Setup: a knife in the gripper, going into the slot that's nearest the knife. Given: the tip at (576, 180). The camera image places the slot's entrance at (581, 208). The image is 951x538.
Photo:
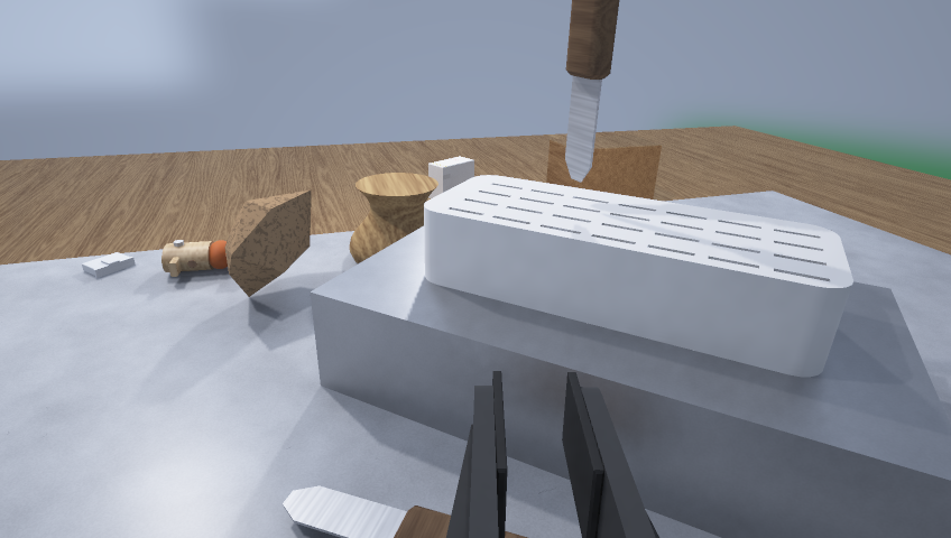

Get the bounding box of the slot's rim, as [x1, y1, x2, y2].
[562, 204, 600, 212]
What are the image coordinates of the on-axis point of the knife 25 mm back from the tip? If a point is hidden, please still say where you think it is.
(582, 124)
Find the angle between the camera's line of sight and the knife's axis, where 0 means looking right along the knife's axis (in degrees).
72
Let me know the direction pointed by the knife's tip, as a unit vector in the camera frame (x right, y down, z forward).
[-0.02, 0.89, 0.46]
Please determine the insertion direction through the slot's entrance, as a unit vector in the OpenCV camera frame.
[-0.02, 0.91, 0.41]
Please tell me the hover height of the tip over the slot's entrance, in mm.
12.9
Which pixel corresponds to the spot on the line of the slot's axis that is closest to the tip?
(584, 181)
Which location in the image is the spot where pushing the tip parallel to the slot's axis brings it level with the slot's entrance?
(573, 207)
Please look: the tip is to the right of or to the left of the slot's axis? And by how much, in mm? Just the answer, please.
3.7 mm left
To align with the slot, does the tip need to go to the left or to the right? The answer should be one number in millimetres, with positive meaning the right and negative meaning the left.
3.7
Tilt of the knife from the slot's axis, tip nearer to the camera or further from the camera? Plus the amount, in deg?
3° further
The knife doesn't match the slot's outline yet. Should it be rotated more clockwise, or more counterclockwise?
It should be rotated more counterclockwise.
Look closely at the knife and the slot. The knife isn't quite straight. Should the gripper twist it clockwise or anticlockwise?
anticlockwise
